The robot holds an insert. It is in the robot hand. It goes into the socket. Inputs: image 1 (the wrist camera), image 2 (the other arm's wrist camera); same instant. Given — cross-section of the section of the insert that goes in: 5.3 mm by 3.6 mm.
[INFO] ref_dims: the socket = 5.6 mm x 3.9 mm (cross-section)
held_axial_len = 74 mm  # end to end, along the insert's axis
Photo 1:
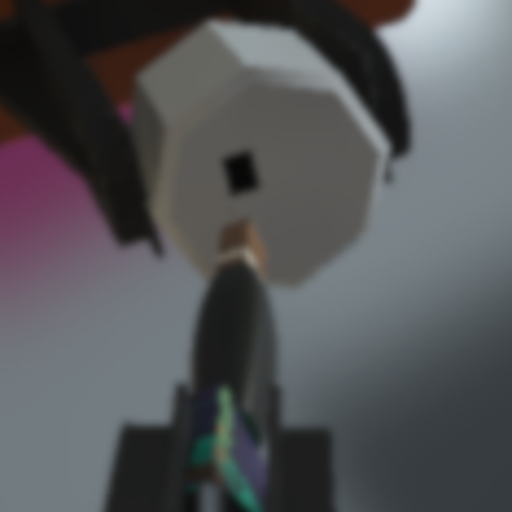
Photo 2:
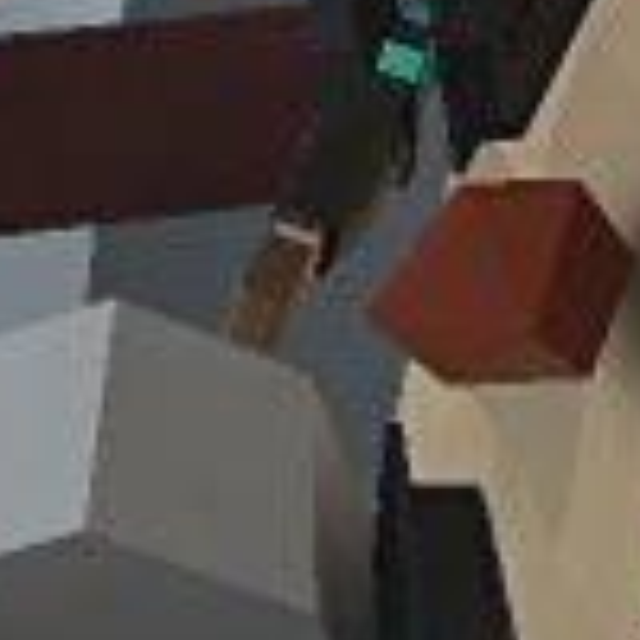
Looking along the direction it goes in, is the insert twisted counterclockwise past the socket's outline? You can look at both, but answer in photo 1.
Yes.
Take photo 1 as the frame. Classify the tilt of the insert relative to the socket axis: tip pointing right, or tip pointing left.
Right
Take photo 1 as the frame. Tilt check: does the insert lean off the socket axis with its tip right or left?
Right
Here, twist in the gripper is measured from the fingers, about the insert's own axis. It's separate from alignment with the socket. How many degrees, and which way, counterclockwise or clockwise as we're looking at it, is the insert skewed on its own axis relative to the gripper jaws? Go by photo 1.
23 degrees counterclockwise
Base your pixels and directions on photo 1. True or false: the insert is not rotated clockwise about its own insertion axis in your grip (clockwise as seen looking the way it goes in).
True
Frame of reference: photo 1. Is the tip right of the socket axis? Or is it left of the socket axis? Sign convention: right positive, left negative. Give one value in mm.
-4.4
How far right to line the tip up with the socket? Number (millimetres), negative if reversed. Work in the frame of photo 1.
4.4
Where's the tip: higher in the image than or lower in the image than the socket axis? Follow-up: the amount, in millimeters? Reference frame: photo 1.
Lower, 0.5 mm
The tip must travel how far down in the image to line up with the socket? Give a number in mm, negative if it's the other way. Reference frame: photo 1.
-0.5
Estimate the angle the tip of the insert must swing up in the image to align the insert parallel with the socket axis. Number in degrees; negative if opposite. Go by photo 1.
-3
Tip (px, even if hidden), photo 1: [243, 236]
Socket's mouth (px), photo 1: [241, 173]
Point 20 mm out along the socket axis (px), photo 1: [280, 230]
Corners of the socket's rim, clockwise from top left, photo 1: [222, 158], [250, 150], [259, 187], [231, 196]
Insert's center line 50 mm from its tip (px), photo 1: [225, 488]
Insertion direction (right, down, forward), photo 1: [-0.32, -0.50, 0.80]
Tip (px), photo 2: [253, 320]
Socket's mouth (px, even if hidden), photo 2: [182, 472]
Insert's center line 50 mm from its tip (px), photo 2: [409, 70]
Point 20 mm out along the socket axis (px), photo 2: [193, 317]
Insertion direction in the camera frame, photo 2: [0.02, 0.58, -0.81]
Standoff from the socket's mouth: 19.4 mm
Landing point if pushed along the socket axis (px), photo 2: [249, 470]
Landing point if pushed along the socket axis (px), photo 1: [209, 181]
